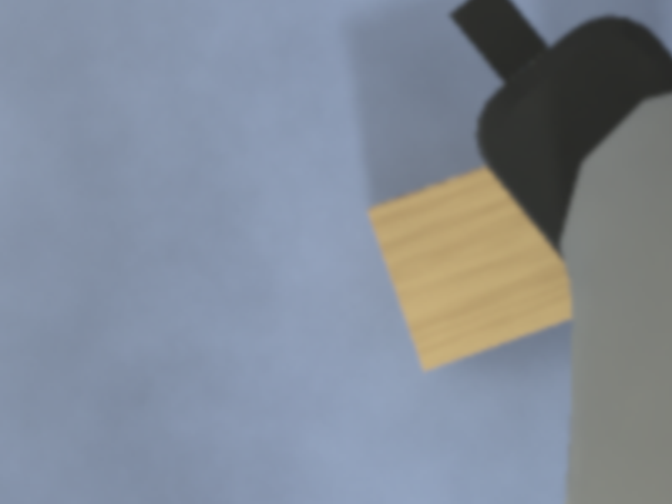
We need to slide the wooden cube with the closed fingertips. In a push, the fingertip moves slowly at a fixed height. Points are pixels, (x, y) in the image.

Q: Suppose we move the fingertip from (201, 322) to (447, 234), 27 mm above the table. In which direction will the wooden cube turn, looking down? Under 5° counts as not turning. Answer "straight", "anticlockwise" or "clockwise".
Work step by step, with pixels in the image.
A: In the image, it goes mostly right.
The center of mass is at (472, 258).
The push's line passes above the center of mass.
Pushing right, above the center of mass, turns it clockwise.
Answer: clockwise
